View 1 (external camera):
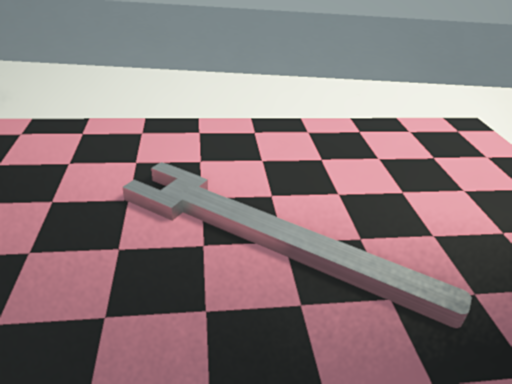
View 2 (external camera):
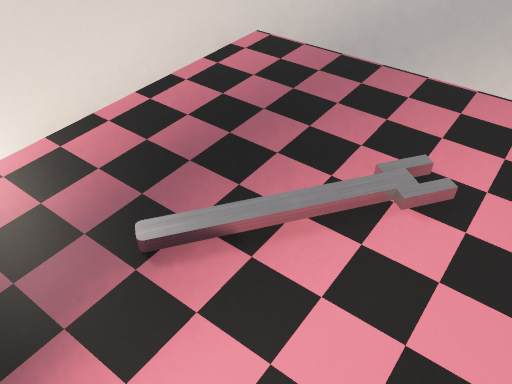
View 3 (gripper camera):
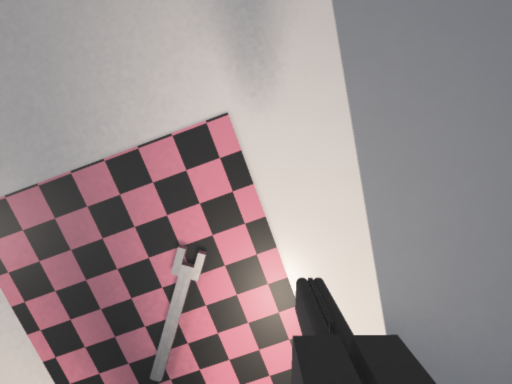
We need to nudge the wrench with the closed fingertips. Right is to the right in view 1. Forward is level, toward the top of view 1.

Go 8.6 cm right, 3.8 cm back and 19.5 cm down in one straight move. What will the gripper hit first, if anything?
The table
